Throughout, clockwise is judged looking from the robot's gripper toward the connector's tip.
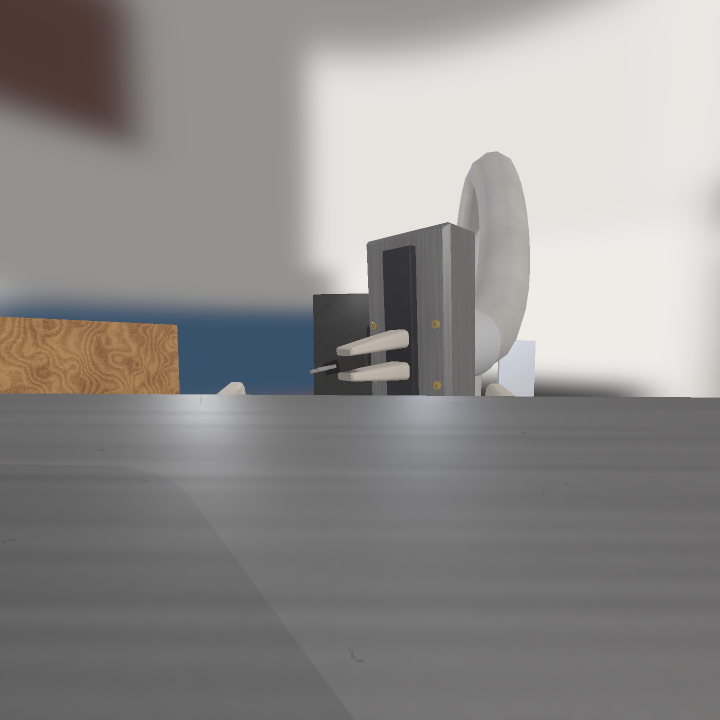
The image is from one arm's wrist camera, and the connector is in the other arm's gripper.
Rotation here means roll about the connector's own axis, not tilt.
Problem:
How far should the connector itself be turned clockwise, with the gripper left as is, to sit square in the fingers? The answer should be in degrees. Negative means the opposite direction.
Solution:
-14.7
